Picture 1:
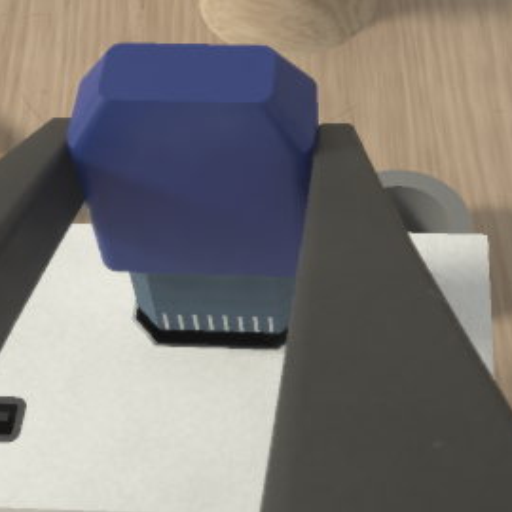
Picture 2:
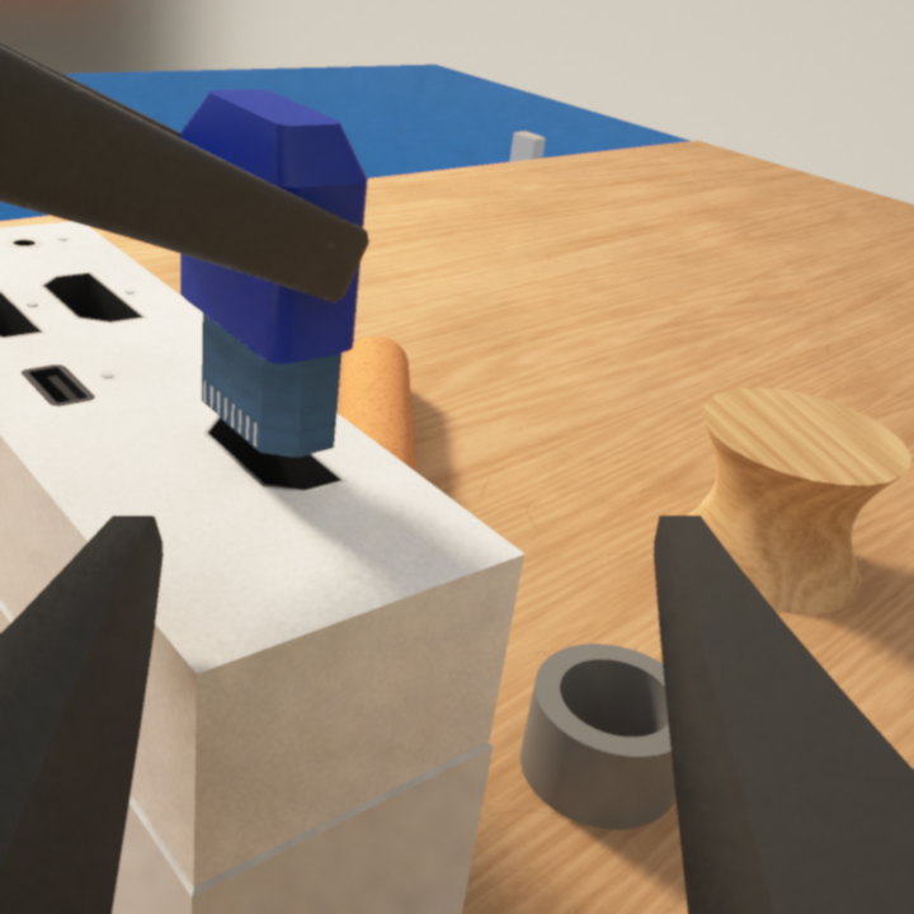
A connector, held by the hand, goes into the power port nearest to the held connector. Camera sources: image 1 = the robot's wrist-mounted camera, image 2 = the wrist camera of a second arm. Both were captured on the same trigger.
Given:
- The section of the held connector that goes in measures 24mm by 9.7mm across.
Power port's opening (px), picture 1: [220, 314]
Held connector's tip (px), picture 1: [223, 303]
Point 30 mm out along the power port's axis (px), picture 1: [198, 178]
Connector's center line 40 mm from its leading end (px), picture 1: [191, 97]
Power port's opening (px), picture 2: [266, 450]
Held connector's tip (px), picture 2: [259, 419]
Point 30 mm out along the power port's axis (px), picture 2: [276, 256]
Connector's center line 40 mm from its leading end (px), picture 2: [271, 137]
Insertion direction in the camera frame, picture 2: [-0.13, 0.87, 0.47]
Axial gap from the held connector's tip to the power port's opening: 6 mm
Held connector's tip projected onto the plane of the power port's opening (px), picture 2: [257, 457]
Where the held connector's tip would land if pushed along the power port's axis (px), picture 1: [227, 327]
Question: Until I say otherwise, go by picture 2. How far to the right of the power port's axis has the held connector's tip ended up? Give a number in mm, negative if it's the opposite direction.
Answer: -1
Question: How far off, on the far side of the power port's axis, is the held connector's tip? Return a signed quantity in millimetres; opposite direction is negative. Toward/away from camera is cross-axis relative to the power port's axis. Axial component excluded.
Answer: -2
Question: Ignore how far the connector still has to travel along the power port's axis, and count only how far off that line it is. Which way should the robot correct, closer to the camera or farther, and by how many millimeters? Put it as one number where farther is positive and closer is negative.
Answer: +2 mm
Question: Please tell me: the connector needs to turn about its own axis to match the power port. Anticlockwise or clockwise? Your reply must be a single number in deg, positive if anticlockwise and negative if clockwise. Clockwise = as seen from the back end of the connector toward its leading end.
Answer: 0.0
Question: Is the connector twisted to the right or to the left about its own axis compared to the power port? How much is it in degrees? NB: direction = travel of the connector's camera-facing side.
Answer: 0.0°
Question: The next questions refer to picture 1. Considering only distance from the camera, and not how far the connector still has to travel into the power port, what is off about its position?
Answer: It is too close to the camera
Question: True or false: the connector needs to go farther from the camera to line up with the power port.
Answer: True
